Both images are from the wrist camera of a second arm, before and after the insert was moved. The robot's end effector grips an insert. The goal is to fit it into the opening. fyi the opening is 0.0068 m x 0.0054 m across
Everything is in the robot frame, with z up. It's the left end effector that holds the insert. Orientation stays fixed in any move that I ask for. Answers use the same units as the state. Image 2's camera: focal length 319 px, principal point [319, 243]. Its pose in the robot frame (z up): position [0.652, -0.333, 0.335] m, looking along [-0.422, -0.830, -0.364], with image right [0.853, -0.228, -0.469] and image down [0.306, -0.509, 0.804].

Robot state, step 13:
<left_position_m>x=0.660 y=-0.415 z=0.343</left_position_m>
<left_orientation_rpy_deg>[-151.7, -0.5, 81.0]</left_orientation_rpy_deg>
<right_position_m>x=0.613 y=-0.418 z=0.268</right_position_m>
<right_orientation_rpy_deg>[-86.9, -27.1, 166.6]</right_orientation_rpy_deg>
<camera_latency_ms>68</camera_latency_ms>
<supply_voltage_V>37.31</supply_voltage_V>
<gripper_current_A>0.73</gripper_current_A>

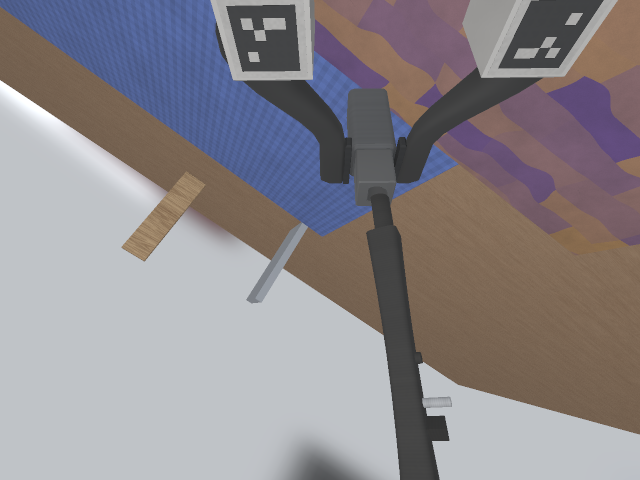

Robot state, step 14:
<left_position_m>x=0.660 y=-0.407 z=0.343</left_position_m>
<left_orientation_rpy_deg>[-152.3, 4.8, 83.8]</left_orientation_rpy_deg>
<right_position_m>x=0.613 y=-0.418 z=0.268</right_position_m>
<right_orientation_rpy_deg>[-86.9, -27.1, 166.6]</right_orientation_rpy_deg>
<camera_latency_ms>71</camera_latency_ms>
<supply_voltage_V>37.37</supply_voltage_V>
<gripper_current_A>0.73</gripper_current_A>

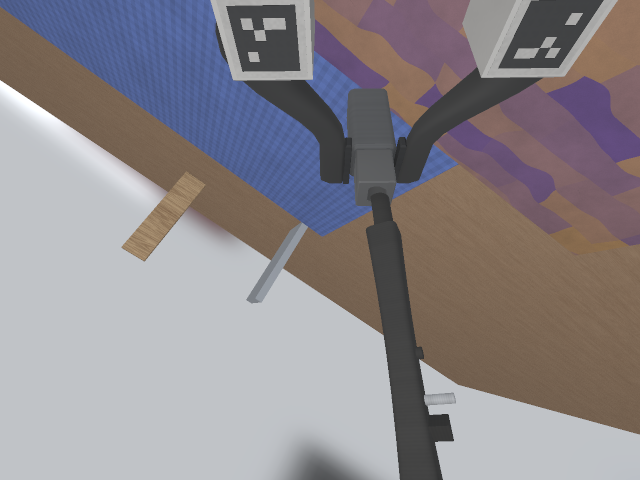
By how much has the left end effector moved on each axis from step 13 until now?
x=0.000 y=0.008 z=0.000
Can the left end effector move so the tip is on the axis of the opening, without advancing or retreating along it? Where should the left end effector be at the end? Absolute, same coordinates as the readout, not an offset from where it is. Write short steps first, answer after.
Now at x=0.660 y=-0.407 z=0.343
Move by x=-0.001 y=0.001 z=0.000
x: 0.660 - 0.001 = 0.659
y: -0.407 + 0.001 = -0.406
z: 0.343 + 0.000 = 0.343
So: x=0.659 y=-0.406 z=0.343
